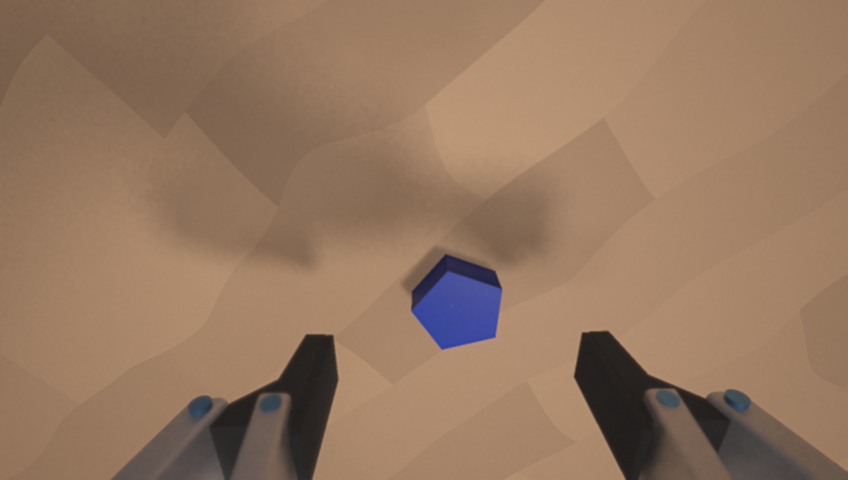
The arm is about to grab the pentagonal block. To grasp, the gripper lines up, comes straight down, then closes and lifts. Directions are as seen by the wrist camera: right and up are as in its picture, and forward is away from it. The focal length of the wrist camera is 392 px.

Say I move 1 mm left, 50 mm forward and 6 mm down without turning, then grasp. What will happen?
It's held firmly, and lifts cleanly.

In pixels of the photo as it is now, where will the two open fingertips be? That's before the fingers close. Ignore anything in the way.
(361, 335) and (528, 333)
